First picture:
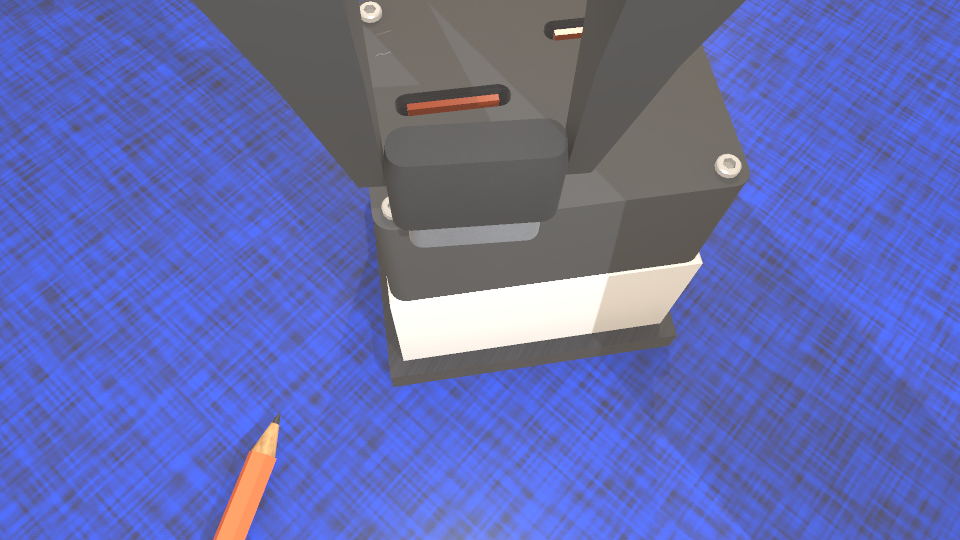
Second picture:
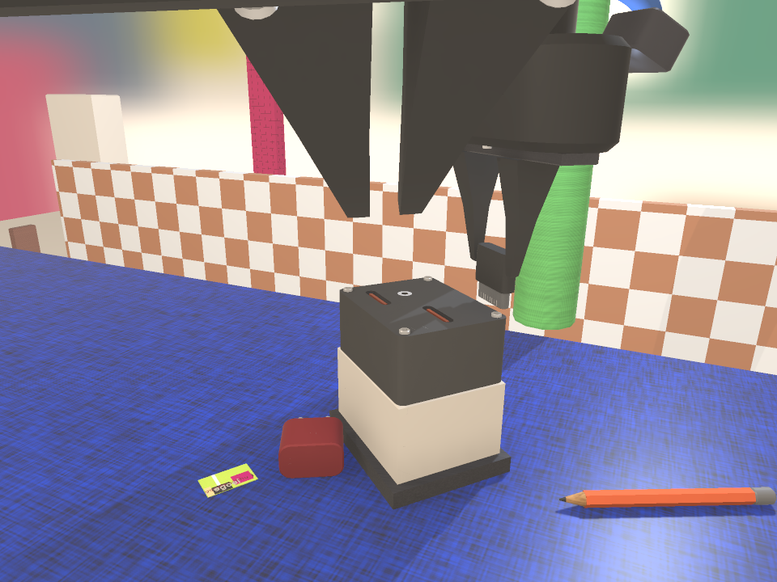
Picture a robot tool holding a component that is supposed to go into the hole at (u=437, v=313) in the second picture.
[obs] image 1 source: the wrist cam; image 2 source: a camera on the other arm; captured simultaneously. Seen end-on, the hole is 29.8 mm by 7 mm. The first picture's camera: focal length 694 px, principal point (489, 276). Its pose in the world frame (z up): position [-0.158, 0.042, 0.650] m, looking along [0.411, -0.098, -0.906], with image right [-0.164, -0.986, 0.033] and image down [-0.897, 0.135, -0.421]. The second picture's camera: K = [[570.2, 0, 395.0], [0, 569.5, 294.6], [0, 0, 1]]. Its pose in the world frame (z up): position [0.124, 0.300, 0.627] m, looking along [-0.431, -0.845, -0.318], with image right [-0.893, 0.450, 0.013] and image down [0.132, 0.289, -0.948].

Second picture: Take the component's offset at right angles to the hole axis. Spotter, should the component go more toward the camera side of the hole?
Yes

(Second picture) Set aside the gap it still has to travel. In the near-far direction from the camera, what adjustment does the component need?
Move it nearer the camera.

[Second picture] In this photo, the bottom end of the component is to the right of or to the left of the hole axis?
Right

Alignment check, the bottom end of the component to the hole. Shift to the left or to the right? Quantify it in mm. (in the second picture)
Left, 33 mm

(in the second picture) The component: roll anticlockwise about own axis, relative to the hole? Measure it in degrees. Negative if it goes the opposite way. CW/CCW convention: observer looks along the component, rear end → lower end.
-4

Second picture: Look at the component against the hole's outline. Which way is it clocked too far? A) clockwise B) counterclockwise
A

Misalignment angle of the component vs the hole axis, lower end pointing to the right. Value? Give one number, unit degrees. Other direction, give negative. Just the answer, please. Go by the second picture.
0
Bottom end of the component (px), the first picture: (474, 231)
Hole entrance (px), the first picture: (453, 99)
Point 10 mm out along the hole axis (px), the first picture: (452, 72)
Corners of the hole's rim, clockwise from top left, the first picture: (393, 95), (508, 82), (513, 104), (396, 117)
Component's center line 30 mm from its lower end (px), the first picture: (476, 155)
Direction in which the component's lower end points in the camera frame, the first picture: [-0.03, 0.42, 0.91]
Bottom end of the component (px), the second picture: (492, 301)
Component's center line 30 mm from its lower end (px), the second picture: (496, 255)
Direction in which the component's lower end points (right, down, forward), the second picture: [-0.01, 0.95, 0.32]
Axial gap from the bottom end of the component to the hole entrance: 2 mm
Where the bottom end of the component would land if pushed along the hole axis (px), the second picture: (492, 304)
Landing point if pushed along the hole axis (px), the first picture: (474, 236)
